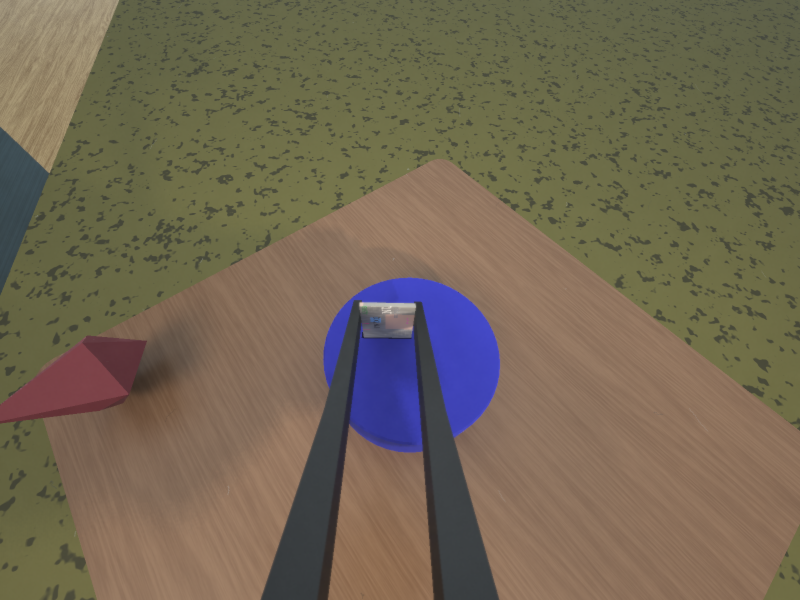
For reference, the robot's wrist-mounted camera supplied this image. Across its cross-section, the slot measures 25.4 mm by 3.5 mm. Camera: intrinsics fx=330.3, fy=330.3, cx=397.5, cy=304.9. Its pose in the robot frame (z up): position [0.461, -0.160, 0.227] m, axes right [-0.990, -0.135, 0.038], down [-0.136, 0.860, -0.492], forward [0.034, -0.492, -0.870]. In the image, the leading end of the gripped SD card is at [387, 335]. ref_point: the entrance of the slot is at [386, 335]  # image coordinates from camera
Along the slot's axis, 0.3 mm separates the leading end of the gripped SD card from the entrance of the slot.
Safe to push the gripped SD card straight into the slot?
Yes. It's lined up and straight, so slide it straight in.
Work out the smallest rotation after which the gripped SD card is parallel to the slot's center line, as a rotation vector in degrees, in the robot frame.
[0, -1, 0]
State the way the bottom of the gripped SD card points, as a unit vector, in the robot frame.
[-0.01, 0.00, -1.00]
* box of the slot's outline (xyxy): [361, 331, 411, 339]
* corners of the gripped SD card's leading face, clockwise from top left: [364, 333], [411, 334], [411, 338], [363, 337]
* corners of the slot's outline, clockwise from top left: [362, 331], [411, 332], [411, 339], [361, 338]
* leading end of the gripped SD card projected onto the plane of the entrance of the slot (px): [387, 336]
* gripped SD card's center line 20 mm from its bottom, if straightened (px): [388, 317]
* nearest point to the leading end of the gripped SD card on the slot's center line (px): [386, 335]
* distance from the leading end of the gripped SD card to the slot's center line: 0.05 cm
